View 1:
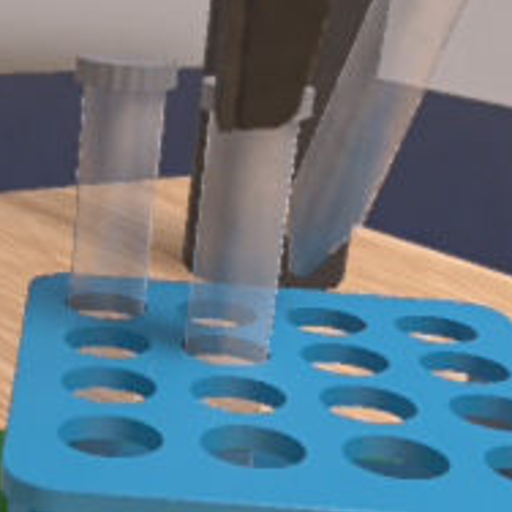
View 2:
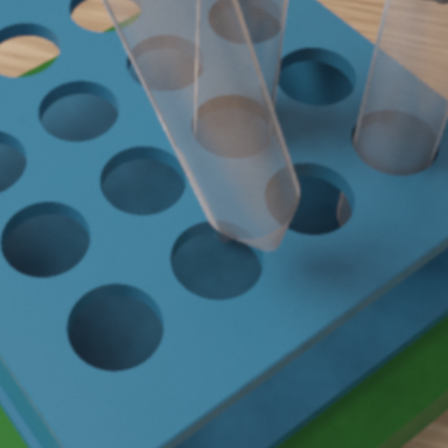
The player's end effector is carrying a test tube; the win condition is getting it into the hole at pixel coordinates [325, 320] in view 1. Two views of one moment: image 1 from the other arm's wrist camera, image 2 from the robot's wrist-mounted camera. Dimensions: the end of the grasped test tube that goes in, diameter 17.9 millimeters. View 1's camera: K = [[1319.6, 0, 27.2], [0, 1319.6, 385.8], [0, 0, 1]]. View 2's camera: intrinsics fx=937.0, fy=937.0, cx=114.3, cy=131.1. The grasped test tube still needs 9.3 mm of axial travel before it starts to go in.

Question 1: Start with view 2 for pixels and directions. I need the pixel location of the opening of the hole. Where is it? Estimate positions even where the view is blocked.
(216, 259)
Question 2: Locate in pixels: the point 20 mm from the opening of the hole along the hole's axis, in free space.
(220, 202)
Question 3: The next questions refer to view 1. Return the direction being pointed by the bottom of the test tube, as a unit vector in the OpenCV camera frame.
[-0.29, 0.82, 0.50]
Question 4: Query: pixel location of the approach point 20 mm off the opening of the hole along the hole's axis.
(337, 237)
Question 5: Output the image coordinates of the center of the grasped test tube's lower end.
(297, 271)
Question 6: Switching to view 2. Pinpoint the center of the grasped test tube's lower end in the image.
(269, 241)
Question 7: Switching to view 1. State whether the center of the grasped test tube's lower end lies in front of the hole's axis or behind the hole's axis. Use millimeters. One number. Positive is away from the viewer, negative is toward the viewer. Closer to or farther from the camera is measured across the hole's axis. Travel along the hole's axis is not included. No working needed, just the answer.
6
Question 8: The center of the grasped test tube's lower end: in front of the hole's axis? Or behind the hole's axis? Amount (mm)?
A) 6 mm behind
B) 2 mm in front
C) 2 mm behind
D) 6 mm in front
A
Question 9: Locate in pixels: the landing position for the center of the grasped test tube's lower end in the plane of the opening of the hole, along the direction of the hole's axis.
(291, 308)
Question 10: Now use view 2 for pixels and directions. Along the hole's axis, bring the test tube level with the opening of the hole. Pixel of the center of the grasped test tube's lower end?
(265, 266)
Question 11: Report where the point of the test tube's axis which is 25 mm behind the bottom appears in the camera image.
(240, 170)
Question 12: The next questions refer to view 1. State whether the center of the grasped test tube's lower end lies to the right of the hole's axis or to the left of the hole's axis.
left
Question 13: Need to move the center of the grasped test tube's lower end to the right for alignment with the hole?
yes
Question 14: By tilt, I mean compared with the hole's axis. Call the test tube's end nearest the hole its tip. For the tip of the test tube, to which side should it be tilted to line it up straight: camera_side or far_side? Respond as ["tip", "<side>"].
["tip", "camera_side"]
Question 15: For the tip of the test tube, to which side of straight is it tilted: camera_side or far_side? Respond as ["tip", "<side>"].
["tip", "far_side"]
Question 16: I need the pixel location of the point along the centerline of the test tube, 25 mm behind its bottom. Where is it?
(339, 176)
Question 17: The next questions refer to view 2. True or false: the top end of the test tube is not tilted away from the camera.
True
